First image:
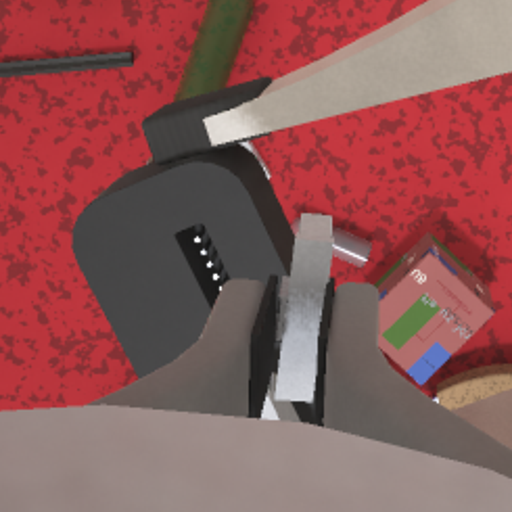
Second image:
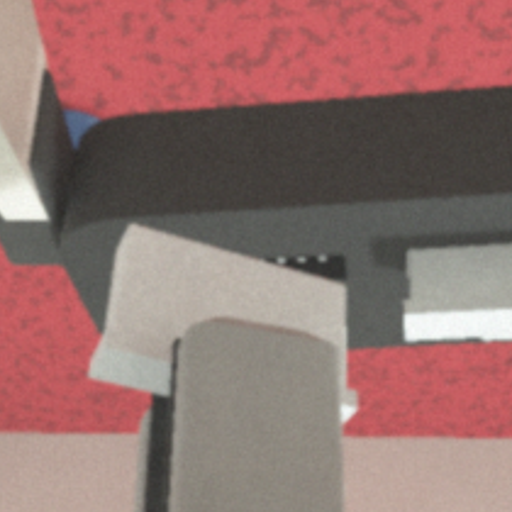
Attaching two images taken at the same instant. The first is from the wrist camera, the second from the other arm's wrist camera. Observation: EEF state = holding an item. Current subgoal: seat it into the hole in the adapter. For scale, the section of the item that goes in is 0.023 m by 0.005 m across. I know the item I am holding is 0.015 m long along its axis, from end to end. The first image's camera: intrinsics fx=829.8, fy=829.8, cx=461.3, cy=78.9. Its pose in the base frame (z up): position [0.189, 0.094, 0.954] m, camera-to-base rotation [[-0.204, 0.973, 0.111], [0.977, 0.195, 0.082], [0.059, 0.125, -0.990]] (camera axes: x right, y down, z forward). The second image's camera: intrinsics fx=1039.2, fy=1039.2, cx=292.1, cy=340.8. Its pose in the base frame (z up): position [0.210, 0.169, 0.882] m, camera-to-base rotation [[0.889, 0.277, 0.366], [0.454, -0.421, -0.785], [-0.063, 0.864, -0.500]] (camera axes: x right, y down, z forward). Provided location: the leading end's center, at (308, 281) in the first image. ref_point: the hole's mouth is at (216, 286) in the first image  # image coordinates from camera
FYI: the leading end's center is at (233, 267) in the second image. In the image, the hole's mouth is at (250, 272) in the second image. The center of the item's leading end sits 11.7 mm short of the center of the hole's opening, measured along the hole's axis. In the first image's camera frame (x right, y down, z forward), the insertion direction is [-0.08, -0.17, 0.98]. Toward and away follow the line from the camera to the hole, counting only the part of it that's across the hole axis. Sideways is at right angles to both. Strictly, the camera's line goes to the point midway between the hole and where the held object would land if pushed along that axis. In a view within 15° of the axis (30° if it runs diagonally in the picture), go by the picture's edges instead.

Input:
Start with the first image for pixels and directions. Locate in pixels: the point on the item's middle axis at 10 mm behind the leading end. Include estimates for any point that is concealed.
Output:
(305, 307)
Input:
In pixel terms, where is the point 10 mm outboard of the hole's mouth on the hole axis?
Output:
(204, 312)
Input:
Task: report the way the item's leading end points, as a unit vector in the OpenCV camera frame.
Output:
[-0.14, -0.15, 0.98]
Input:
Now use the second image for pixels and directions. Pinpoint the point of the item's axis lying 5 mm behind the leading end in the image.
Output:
(230, 307)
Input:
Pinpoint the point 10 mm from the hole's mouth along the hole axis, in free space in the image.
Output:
(247, 343)
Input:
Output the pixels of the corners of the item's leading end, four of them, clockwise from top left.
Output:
(130, 221), (346, 283), (325, 309), (115, 251)
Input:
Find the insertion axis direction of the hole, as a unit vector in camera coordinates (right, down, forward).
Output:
[0.01, -0.86, 0.51]
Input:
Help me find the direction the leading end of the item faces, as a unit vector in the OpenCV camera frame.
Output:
[0.02, -0.83, 0.56]
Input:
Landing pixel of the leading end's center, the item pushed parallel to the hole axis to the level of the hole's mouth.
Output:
(237, 177)
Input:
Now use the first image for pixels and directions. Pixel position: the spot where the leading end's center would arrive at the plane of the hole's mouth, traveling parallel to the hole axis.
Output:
(314, 254)
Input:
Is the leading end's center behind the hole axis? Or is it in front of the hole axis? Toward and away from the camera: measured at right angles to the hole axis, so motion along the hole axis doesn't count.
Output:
in front
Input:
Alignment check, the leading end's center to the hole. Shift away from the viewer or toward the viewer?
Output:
away
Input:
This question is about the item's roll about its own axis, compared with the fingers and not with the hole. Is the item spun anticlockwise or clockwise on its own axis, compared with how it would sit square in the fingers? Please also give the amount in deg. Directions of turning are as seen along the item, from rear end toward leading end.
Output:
clockwise, 5°
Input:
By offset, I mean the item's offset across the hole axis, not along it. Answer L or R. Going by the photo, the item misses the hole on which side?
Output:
R
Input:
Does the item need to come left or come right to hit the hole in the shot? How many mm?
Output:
Left, 13.9 mm
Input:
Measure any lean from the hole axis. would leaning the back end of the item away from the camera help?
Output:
yes
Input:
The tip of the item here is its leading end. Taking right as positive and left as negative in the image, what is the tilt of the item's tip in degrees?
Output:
-3°
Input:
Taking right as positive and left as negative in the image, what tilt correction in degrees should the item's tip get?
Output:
3°
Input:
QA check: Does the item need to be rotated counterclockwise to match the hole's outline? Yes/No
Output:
Yes
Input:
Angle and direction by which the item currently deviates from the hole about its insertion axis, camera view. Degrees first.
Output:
31° clockwise
